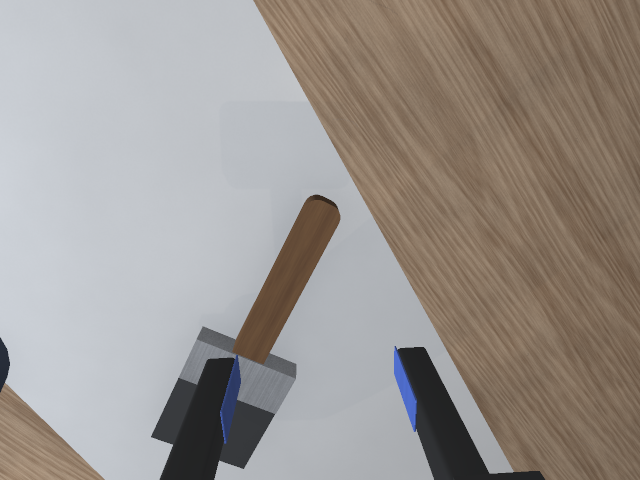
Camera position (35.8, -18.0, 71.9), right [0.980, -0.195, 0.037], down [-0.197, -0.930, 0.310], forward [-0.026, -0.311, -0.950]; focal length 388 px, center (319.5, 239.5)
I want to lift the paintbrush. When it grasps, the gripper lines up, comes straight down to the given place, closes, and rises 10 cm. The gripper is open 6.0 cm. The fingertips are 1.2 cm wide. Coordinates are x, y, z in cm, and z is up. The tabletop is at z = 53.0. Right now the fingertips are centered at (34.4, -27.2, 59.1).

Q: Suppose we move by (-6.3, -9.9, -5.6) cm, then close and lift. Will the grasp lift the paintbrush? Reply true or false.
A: false
